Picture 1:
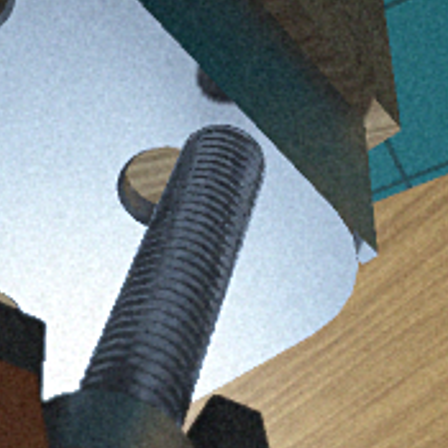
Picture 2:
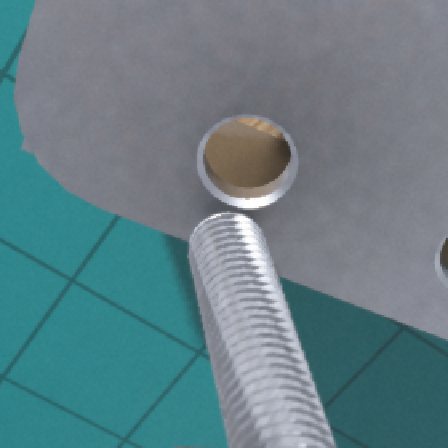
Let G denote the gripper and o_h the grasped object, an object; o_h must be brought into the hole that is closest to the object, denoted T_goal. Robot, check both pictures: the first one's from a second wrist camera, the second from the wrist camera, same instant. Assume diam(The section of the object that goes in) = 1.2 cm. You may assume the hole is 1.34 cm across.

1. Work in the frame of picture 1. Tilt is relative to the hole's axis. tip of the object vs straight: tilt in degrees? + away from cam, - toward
+5°
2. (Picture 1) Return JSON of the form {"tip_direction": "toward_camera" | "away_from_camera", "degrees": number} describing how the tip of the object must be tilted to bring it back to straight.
{"tip_direction": "toward_camera", "degrees": 5}
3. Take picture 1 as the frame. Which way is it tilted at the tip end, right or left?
right
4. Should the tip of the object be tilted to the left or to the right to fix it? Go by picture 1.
The tip should be tilted to the left.
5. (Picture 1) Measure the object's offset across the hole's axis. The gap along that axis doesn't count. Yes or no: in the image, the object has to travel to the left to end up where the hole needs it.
Yes
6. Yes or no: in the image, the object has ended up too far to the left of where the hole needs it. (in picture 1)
No
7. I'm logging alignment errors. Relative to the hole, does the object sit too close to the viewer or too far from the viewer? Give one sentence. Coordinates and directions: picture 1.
It sits too close to the viewer.
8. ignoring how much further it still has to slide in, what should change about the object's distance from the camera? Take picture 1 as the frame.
make it farther
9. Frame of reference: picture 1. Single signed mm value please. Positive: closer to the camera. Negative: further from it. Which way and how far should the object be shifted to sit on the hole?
-9.2
